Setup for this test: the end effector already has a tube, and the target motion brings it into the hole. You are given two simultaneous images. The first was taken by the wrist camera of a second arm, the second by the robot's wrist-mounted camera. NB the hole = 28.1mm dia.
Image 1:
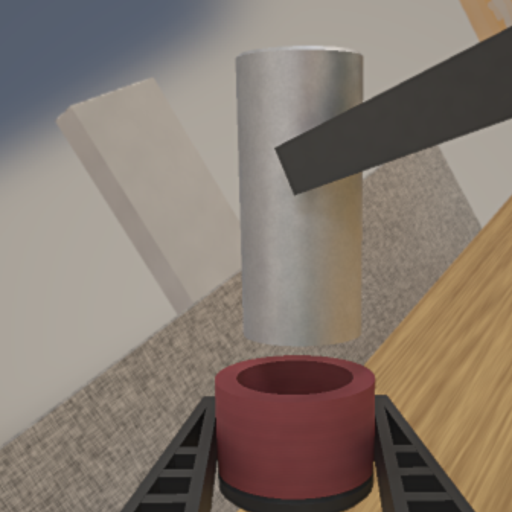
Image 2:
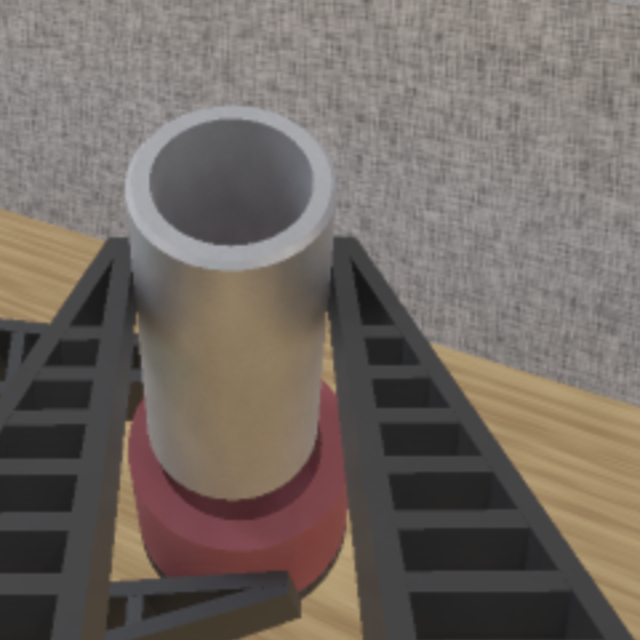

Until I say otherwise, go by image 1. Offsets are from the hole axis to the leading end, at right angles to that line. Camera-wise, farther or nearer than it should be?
Nearer
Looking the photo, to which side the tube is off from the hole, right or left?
Right
